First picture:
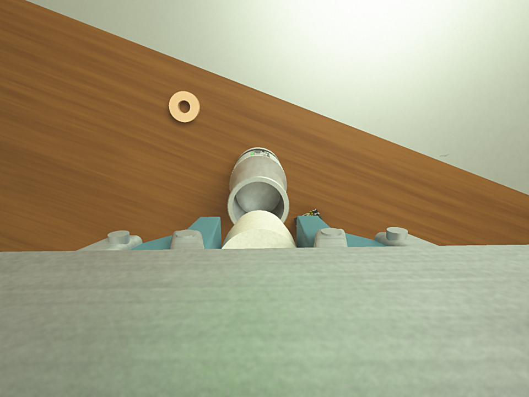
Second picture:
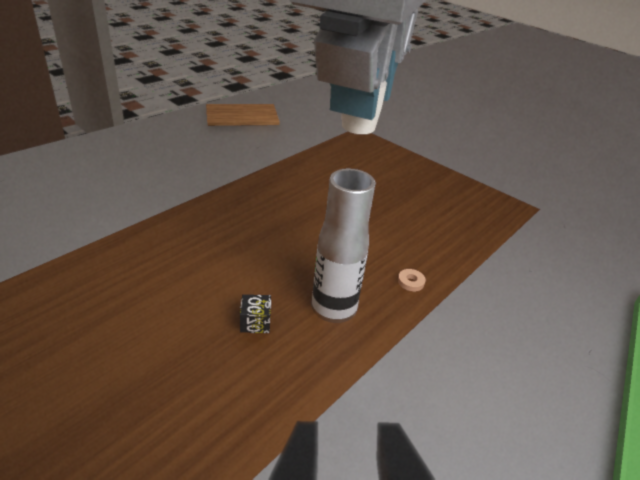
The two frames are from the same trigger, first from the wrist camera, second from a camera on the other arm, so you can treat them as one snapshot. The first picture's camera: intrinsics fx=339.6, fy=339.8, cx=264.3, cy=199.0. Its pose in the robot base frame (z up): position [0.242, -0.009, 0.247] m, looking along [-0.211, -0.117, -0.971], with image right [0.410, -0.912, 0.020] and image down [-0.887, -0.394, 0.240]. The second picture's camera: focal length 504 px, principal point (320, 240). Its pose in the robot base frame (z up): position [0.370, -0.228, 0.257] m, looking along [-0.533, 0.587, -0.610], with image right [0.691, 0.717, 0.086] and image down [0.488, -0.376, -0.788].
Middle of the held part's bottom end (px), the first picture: (259, 236)
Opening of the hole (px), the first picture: (258, 207)
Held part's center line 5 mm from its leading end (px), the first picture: (259, 241)
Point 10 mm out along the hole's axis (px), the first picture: (258, 213)
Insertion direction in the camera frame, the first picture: [-0.02, -0.24, 0.97]
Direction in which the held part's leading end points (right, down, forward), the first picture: [-0.02, -0.25, 0.97]
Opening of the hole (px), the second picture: (352, 179)
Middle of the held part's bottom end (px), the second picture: (358, 126)
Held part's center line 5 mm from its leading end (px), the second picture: (359, 118)
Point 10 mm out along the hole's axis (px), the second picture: (354, 165)
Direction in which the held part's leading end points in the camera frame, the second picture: [-0.08, 0.79, 0.61]
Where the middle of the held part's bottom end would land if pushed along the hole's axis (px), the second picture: (350, 179)
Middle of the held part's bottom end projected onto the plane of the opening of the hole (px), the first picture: (258, 209)
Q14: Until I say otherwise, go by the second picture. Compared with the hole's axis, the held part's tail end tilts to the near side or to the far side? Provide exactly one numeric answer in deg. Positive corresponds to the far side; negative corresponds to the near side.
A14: 0
